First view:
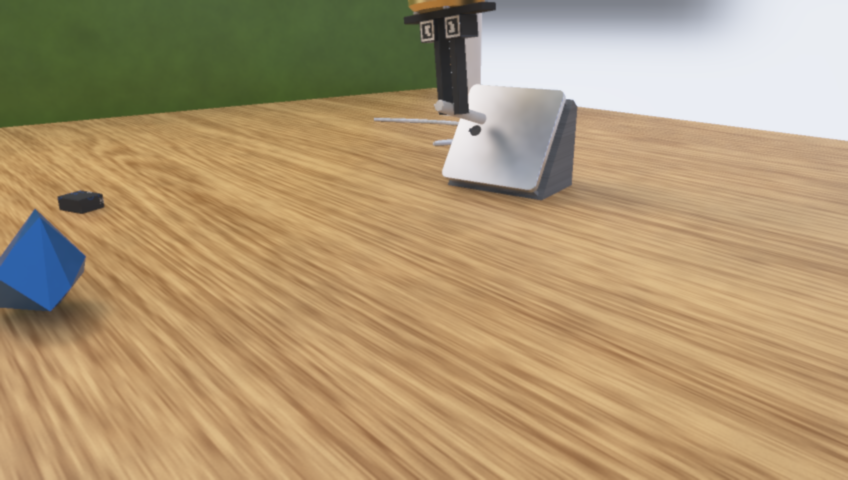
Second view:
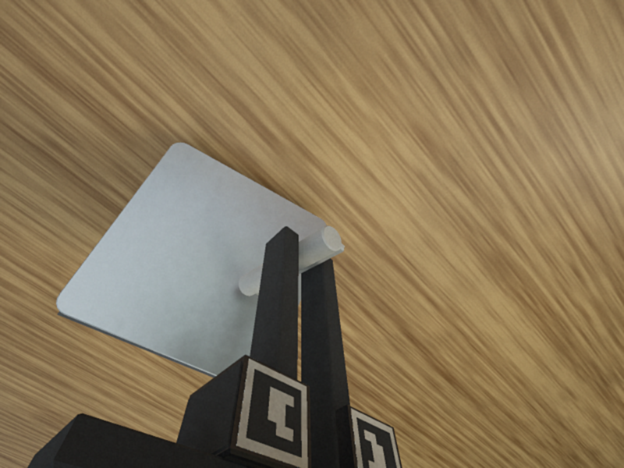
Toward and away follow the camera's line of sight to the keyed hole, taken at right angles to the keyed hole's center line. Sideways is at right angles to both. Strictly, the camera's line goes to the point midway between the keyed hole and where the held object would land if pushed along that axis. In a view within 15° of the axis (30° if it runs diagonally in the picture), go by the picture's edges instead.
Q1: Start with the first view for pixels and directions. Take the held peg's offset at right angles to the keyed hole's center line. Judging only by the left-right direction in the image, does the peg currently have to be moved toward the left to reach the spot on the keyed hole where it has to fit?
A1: Yes
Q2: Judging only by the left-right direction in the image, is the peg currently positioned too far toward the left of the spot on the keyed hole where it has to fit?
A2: No
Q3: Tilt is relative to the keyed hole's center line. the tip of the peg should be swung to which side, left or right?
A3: left
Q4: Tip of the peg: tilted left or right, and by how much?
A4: Right by 22°
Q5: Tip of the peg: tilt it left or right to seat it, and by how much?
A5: Left by 22°
